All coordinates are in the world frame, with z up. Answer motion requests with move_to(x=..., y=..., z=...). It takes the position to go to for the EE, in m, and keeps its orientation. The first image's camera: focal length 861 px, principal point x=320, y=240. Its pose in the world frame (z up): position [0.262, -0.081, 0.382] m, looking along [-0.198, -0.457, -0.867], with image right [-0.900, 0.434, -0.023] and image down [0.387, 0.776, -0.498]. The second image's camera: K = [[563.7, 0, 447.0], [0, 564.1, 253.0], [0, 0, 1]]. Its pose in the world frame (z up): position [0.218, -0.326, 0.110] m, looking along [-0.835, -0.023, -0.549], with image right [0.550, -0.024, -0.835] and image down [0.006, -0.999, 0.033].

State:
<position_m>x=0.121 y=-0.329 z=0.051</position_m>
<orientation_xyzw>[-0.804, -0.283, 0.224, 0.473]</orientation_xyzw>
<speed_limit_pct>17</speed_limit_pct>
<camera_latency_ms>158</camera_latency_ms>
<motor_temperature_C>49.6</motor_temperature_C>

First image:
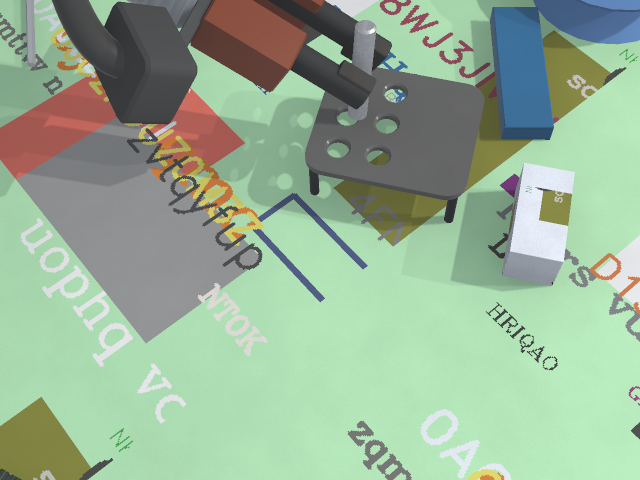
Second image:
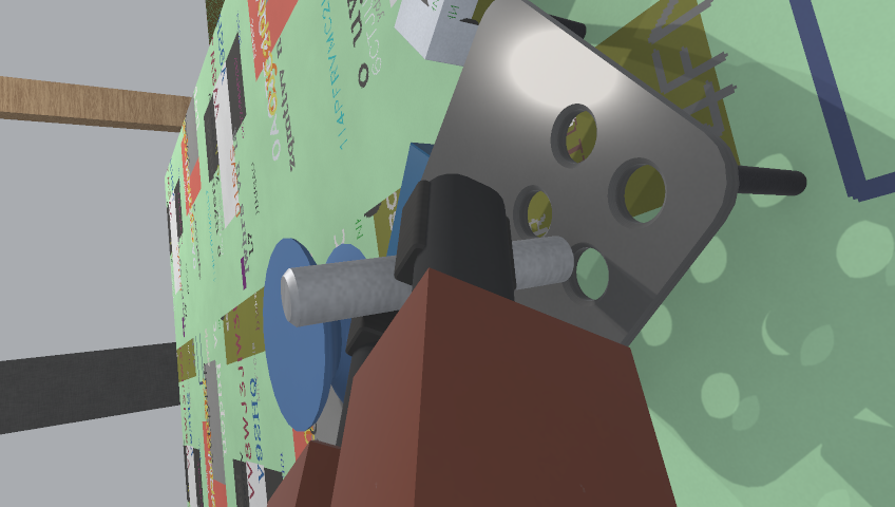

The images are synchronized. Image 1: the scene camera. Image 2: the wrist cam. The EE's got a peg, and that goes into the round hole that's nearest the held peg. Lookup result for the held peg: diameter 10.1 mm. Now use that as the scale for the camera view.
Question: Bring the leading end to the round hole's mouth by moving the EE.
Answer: move_to(x=0.125, y=-0.332, z=0.049)

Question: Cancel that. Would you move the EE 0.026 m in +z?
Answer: move_to(x=0.121, y=-0.329, z=0.077)
